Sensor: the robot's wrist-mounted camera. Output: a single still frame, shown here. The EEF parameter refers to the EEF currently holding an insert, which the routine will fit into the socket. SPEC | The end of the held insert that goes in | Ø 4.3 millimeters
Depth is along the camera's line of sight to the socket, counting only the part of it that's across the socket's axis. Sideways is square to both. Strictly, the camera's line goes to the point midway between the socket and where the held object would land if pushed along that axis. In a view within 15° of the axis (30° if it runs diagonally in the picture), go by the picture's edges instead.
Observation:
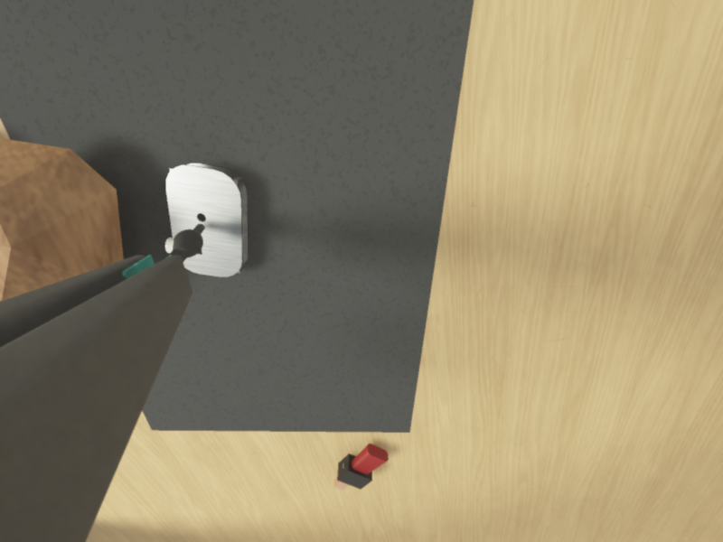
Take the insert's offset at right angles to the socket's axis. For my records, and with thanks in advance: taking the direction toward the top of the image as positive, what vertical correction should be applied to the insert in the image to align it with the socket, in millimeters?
+3.8 mm
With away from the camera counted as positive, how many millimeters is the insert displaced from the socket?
2.0 mm
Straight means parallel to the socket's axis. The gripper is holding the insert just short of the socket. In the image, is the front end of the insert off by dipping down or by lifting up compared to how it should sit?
up
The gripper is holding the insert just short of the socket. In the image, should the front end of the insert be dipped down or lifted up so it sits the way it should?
down
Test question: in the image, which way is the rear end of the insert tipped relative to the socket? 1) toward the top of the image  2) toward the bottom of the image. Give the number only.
2
